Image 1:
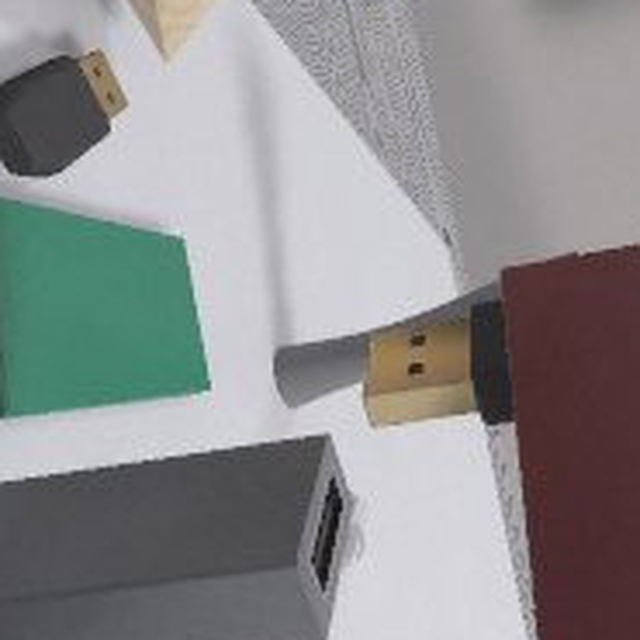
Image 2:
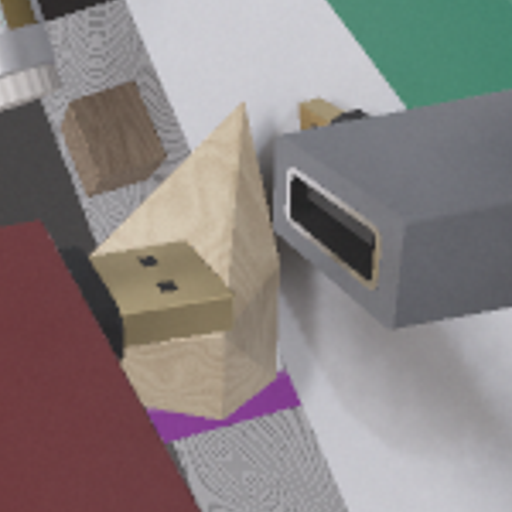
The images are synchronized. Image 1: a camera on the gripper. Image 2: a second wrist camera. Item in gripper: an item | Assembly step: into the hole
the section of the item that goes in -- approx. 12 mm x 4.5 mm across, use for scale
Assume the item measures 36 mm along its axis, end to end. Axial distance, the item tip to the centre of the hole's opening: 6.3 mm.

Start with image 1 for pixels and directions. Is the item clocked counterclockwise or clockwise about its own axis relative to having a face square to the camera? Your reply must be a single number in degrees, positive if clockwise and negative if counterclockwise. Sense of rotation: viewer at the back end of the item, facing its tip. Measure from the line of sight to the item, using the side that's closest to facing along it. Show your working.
Across its tip, its midline runs from (366, 362) to (375, 394)
Square to the camera, that would run from (368, 358) to (374, 399)
So it's rolled about 36° counterclockwise
Answer: -36

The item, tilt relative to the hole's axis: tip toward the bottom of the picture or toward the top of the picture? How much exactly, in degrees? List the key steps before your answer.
Tip at (371, 378)
10 mm back along its center line: (458, 364)
If it were straight, that would be at (458, 365)
The difference has a component of 0.6 px toward the top of the picture
At about 9.16 px/mm, that's 0.6 / 9.16 = 0.1 mm
Its back end leans asin(0.1 / 10) = 1° that way, so its tip points toward the bottom of the picture
Answer: down, 1°

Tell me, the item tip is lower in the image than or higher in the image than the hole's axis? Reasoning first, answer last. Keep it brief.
Tip at (371, 378), hole at (327, 529)
Gap along the axis ≈ 6.3 mm
Pushed straight in, it lands at (317, 387)
Its miss has a component of 142.7 px toward the top of the picture
Scale that way ≈ 9.5 px/mm
Offset = 142.7 / 9.5 = 15.0 mm
Answer: higher
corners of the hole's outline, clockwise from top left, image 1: (331, 469), (343, 503), (323, 597), (310, 560)
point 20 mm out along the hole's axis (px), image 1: (511, 504)
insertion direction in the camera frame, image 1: [-0.98, 0.17, 0.09]
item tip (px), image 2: (210, 282)
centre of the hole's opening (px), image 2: (329, 224)
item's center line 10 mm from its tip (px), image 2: (118, 297)
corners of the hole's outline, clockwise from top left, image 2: (291, 171), (376, 233), (372, 284), (289, 217)
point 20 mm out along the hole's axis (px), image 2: (113, 265)
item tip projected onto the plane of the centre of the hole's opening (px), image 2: (268, 271)
